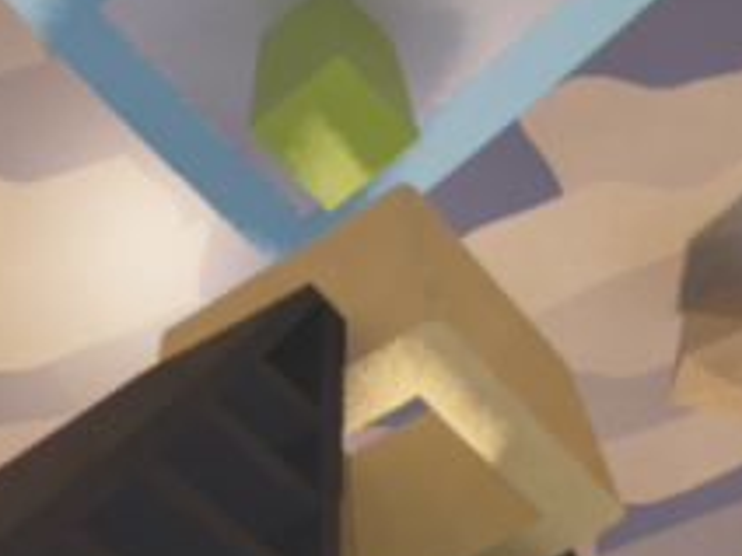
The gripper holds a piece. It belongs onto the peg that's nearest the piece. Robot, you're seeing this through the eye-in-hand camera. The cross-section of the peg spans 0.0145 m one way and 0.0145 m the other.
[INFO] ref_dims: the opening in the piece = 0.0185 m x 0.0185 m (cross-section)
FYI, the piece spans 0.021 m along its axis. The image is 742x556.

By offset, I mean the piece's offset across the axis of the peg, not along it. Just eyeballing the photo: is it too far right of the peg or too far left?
It's too far right.

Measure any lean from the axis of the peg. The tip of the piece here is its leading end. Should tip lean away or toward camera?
away

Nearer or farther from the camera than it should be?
farther

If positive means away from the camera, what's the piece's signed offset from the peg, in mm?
+10.6 mm

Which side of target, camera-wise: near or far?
Far.

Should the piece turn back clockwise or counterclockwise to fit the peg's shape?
counterclockwise
